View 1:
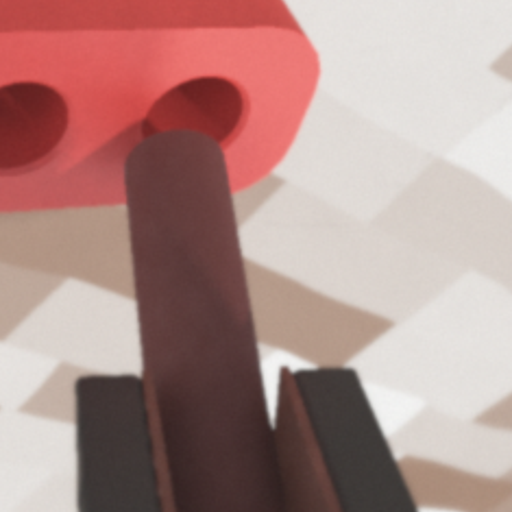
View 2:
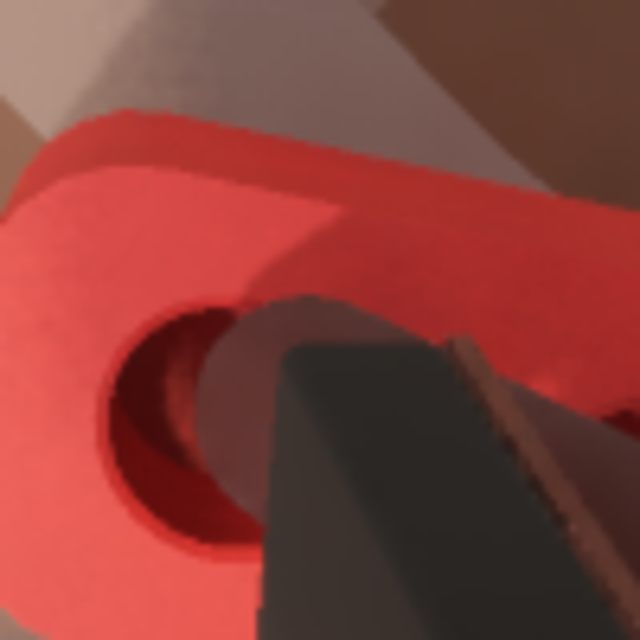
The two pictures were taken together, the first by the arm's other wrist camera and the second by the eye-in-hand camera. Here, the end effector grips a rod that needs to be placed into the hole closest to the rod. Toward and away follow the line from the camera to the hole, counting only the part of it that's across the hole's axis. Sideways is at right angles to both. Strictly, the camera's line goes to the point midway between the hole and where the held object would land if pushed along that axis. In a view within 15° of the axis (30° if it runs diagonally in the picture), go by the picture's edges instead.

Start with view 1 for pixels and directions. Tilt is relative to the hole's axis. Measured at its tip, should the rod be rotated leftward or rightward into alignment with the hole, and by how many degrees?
Leftward, 12°

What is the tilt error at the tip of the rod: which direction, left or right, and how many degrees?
Right, 12°

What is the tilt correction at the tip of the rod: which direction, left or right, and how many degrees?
Left, 12°

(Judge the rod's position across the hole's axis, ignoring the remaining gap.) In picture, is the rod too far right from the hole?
No

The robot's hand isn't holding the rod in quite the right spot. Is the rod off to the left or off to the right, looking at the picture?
It's off to the left.
